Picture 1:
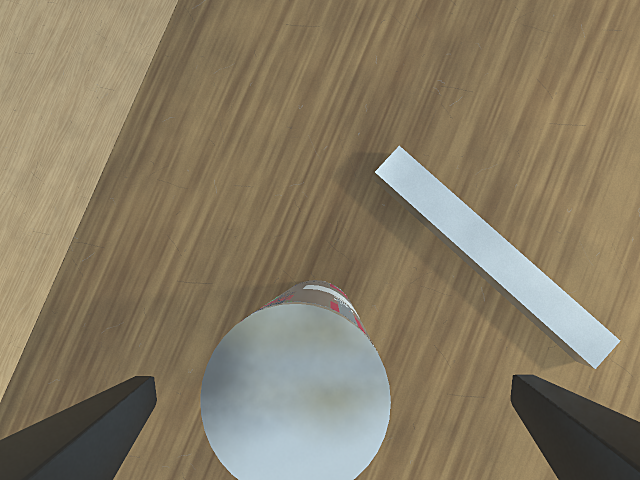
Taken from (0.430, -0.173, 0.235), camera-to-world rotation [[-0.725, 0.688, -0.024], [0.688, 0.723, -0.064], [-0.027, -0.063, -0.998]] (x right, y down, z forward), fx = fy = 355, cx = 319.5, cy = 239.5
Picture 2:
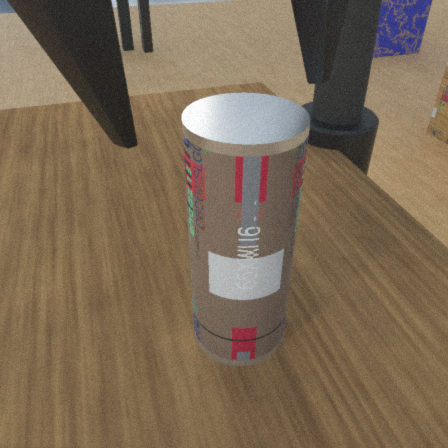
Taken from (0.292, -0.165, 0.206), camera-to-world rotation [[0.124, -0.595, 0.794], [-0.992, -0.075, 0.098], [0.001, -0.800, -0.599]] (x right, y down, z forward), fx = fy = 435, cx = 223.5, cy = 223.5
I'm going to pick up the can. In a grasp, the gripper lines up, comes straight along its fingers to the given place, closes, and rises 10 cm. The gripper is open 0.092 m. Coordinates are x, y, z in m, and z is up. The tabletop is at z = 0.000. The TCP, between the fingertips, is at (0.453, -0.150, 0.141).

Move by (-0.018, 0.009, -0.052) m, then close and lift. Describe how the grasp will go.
A finger hits the can on the way in.

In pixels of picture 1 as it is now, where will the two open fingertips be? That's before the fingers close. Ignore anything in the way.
(263, 329) and (492, 327)

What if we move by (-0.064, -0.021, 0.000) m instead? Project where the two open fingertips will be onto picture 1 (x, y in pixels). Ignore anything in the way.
(278, 165) and (626, 158)

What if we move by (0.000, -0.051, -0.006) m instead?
(50, 249) and (370, 245)

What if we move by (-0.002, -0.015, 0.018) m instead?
(75, 358) and (508, 355)

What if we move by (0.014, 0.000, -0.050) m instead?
(191, 367) and (422, 366)

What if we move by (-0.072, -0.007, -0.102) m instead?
(332, 223) and (500, 220)

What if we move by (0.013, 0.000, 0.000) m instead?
(118, 424) and (474, 423)

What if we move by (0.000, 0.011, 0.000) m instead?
(183, 421) and (543, 420)

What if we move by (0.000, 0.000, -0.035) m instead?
(203, 354) and (460, 352)
